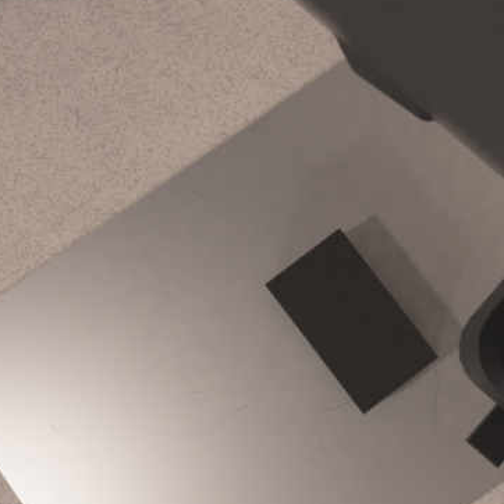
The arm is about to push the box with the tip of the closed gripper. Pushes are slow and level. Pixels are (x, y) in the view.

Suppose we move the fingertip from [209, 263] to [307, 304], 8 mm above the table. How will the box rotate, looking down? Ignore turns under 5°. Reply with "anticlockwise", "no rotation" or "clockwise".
no rotation
